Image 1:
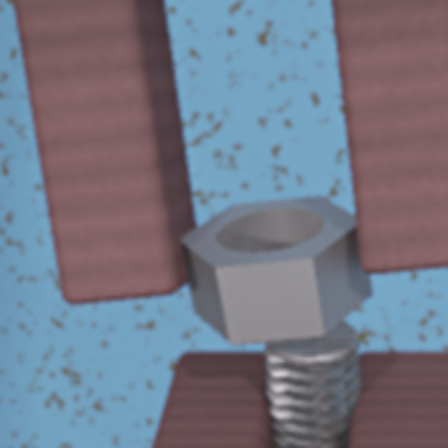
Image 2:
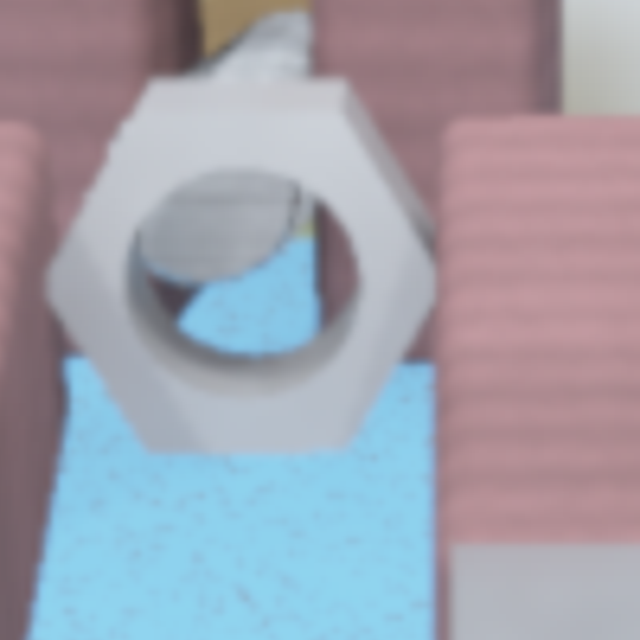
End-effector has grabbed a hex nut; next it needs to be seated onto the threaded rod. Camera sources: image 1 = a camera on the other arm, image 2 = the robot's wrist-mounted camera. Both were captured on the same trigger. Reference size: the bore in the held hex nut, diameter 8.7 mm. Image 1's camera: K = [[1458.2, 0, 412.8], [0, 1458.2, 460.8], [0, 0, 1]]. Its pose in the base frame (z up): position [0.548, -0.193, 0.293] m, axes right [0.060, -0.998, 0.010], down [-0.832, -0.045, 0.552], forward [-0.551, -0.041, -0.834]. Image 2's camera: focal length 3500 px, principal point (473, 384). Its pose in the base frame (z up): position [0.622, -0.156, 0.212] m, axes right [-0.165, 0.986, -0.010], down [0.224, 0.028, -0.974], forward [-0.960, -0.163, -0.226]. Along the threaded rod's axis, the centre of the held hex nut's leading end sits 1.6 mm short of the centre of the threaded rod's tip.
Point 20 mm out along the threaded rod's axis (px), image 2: (92, 293)
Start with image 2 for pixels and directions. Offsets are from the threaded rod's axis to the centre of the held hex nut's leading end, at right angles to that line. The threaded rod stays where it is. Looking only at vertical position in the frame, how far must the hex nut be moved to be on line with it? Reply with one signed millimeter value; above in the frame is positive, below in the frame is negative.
+1.8 mm
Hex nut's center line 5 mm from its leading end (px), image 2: (245, 273)
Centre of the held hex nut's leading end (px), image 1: (283, 307)
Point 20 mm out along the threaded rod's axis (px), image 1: (300, 95)
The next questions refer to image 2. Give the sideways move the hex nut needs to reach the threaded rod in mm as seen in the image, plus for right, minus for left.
-2.3 mm
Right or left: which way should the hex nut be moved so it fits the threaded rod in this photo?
left
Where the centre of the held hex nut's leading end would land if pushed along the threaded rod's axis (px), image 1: (284, 324)
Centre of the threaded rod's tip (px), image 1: (311, 335)
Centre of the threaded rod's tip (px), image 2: (200, 189)
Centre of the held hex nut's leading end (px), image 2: (253, 244)
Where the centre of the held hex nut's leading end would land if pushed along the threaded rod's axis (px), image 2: (260, 236)
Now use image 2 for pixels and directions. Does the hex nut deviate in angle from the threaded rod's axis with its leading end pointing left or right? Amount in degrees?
Left, 6°
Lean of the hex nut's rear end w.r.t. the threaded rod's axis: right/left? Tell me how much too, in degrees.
Right, 6°
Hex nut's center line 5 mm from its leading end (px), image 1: (274, 250)
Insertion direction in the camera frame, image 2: [0.11, -0.23, 0.97]
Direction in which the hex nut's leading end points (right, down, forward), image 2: [0.00, -0.26, 0.97]
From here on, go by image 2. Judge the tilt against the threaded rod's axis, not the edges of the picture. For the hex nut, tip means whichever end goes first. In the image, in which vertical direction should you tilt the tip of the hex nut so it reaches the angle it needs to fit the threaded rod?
Down
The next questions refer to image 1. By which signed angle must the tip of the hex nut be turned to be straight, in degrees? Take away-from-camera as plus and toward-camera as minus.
+2°
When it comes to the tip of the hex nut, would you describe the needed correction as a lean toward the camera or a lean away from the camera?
Away
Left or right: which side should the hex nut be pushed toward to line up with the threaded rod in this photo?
right
